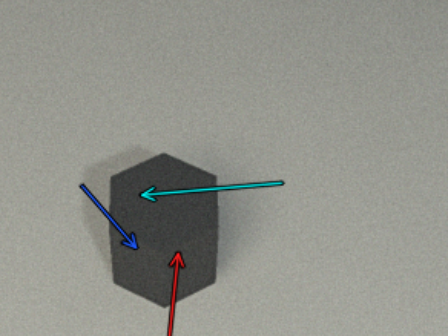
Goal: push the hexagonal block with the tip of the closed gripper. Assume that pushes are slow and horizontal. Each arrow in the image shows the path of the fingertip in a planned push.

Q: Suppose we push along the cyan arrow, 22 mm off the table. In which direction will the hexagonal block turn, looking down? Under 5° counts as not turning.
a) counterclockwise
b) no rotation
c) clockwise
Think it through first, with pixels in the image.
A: The push goes from (281, 183) to (142, 195).
In the image, it goes mostly left.
The center of mass is at (164, 230).
The push's line passes above the center of mass.
Pushing left, above the center of mass, turns it counterclockwise.
Answer: a
